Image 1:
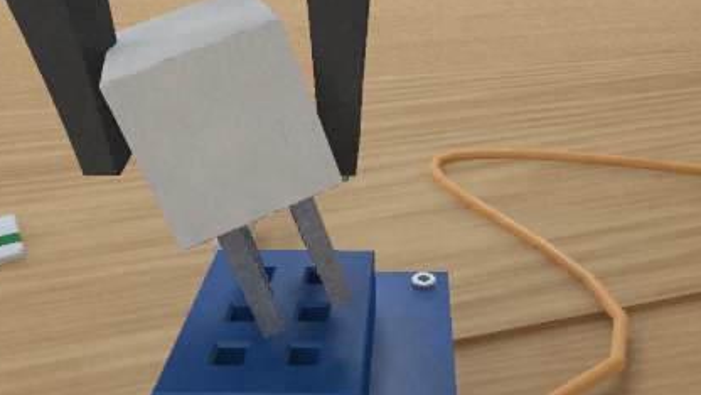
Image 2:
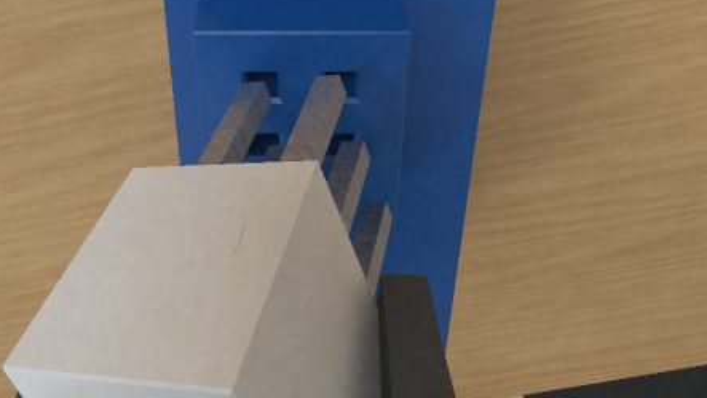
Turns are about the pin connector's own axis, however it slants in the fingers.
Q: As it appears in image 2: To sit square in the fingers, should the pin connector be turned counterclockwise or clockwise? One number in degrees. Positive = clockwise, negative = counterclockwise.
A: 19
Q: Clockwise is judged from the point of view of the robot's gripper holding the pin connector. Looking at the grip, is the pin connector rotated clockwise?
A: No
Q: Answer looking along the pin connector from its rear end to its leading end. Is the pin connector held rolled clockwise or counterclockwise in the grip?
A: Counterclockwise
